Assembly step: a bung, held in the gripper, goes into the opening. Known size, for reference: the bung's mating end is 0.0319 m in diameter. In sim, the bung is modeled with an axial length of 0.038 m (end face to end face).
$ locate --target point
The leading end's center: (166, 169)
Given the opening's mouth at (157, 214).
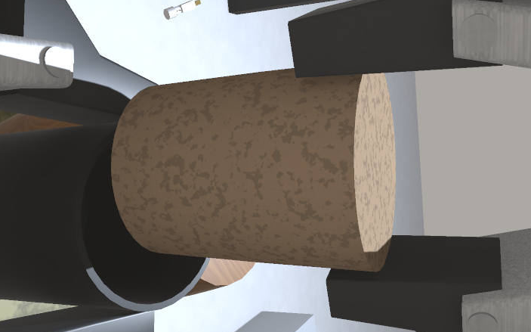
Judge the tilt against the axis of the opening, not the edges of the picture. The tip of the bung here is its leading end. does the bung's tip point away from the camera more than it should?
no
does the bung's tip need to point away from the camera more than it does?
yes
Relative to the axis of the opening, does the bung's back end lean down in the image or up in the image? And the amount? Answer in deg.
1° down
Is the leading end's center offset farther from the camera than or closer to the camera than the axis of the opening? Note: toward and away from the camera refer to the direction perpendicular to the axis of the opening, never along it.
closer
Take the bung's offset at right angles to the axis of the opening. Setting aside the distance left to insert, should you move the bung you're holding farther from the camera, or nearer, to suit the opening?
Farther
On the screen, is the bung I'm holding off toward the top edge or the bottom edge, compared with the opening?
top
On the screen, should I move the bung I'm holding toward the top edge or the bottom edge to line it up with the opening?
bottom
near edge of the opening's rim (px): (81, 220)
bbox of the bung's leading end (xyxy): [111, 85, 207, 252]
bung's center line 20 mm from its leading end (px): (272, 167)
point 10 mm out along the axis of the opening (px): (200, 213)
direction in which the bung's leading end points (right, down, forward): [-0.97, 0.01, 0.23]
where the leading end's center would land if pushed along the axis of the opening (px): (146, 170)
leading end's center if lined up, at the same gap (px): (178, 214)
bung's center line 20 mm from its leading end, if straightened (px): (261, 164)
